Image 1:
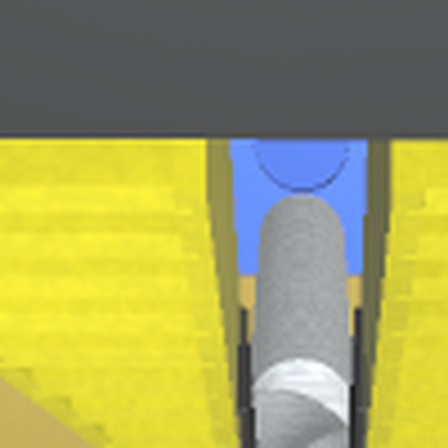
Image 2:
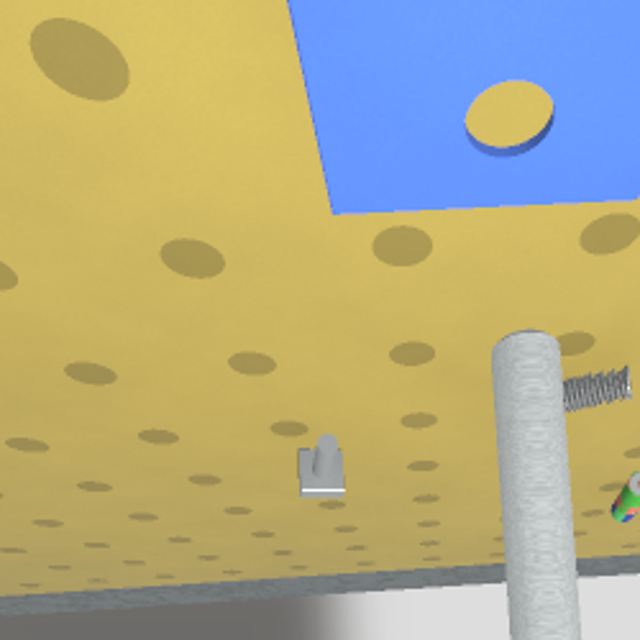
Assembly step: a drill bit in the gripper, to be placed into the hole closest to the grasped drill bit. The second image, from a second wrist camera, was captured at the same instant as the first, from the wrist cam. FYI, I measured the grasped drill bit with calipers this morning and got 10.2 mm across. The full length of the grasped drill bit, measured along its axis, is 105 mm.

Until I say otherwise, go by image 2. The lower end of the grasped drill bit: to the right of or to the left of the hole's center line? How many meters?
0.000 m
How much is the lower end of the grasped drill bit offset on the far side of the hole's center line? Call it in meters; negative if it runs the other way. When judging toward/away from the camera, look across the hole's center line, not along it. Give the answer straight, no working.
0.001
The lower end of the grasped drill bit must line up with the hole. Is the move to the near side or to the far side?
near side
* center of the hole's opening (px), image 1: (301, 139)
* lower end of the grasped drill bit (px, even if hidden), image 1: (302, 238)
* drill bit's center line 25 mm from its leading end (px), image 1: (301, 322)
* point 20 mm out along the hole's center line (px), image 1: (302, 187)
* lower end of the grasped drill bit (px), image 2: (524, 344)
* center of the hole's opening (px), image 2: (509, 121)
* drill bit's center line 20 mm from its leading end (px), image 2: (534, 476)
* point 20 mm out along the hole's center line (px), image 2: (519, 249)
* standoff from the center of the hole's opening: 0.034 m
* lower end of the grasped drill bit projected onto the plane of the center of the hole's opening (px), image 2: (508, 128)
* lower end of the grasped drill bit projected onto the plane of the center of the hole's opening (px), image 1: (301, 149)
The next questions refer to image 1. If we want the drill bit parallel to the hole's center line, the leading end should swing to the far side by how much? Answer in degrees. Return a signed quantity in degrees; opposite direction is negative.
-0.3
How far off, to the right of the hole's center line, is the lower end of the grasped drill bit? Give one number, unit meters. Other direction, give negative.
0.000
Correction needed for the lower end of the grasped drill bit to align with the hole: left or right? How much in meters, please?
0.000 m
